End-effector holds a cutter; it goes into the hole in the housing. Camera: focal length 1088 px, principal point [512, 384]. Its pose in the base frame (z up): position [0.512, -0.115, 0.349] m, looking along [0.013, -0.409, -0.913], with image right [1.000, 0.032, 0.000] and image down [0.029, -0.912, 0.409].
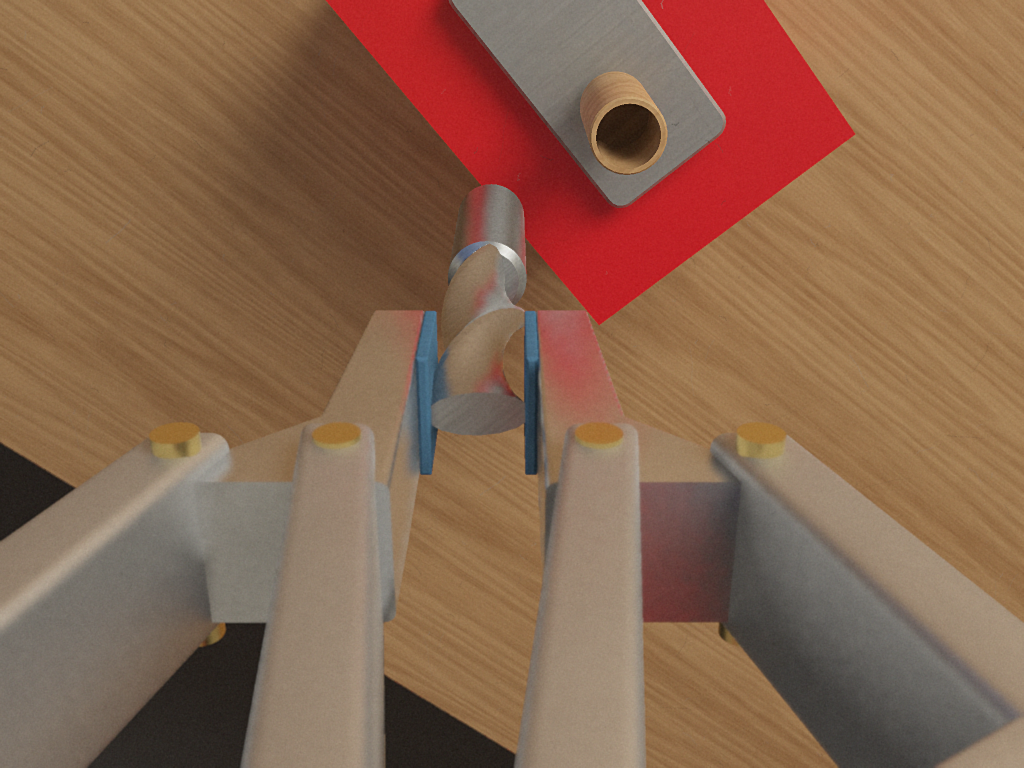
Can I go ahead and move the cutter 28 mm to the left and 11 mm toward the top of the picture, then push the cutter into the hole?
Not yet. That move goes the wrong way. Shift the cutter 28 mm to the right and 11 mm toward the top of the picture. Then guide it straight in.

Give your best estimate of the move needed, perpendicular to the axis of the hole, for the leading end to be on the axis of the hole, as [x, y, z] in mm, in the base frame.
[28.0, 12.2, 0.0]

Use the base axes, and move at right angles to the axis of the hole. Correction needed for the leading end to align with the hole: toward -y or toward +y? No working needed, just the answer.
+y

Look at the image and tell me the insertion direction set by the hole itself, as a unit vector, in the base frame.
[0.00, 0.00, -1.00]

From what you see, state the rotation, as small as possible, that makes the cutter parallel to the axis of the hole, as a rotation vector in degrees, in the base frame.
[0, 0, 0]
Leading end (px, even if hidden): [491, 215]
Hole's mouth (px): [628, 136]
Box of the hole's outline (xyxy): [596, 103, 660, 168]
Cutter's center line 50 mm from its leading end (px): [485, 301]
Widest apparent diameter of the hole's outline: 66 px
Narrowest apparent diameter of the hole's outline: 63 px
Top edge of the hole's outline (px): [629, 103]
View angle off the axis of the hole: 13 degrees
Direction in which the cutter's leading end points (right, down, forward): [0.00, -0.41, 0.91]

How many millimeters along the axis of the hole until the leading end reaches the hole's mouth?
Hard to tell when looking along the axis: about 2 to 26 mm. A side view would help.
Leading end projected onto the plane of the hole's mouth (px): [492, 190]
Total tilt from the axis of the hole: 0 degrees
